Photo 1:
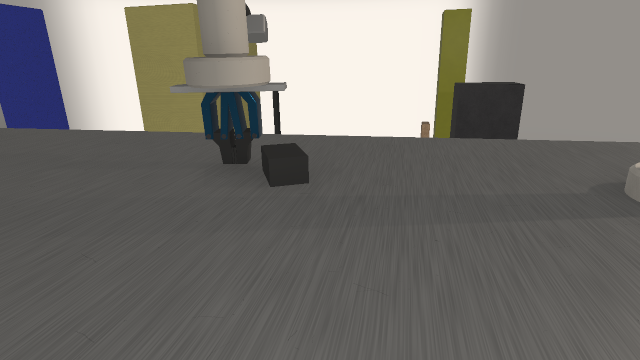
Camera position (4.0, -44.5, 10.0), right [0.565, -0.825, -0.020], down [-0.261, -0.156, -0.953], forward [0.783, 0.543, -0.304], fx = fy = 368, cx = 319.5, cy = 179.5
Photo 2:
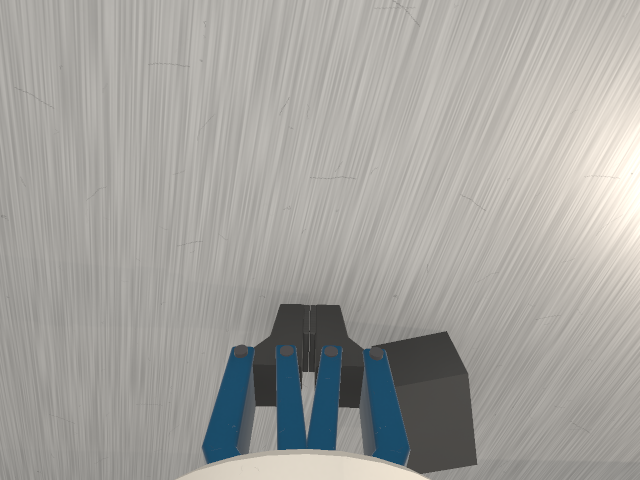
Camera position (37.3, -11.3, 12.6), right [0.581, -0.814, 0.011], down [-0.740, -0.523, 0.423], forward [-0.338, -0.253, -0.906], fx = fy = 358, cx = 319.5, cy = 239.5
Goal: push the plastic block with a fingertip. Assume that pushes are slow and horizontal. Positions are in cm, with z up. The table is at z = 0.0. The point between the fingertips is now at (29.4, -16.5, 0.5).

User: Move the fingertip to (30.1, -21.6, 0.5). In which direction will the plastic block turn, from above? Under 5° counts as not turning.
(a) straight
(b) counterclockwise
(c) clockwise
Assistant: c
